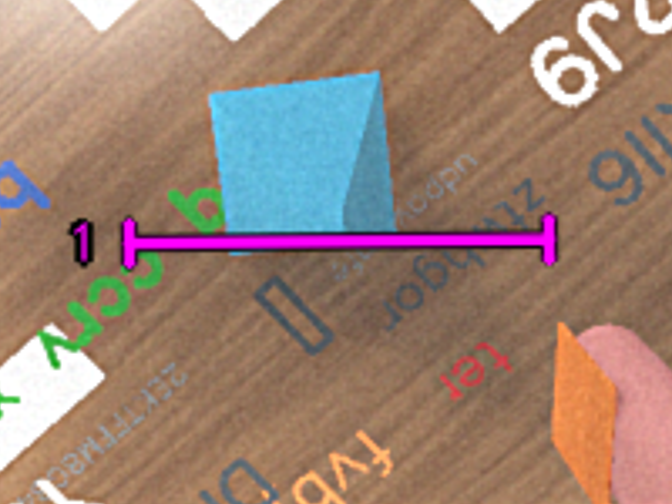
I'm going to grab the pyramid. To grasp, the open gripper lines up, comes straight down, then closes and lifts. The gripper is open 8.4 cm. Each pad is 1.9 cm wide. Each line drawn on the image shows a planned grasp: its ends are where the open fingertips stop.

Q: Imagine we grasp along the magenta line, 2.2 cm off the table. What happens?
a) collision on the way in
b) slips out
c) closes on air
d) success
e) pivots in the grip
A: d
